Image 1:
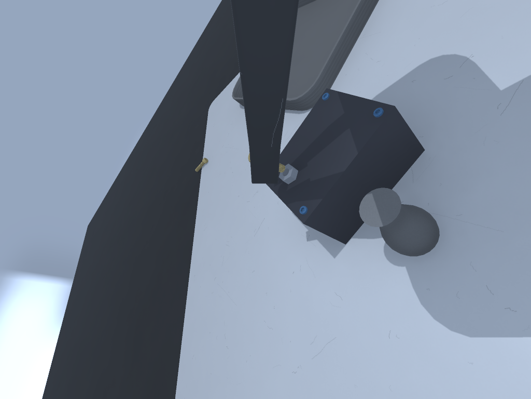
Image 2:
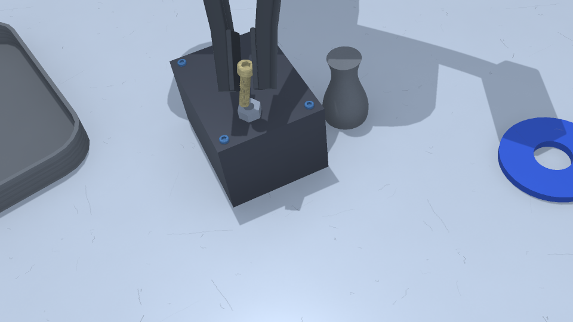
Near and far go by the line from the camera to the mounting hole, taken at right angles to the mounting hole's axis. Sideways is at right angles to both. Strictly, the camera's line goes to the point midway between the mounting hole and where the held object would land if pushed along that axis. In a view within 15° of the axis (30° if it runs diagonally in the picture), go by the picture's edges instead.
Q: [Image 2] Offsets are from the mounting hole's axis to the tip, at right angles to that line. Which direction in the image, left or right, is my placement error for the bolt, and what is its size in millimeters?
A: Left, 1.9 mm
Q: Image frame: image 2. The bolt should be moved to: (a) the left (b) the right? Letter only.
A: b
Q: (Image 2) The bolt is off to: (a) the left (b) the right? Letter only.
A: a
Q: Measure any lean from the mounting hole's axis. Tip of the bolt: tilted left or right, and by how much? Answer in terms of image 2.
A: Left by 10°
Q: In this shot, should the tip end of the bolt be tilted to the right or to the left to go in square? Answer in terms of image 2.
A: It should be tilted to the right.
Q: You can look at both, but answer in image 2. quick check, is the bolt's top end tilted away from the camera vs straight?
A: no
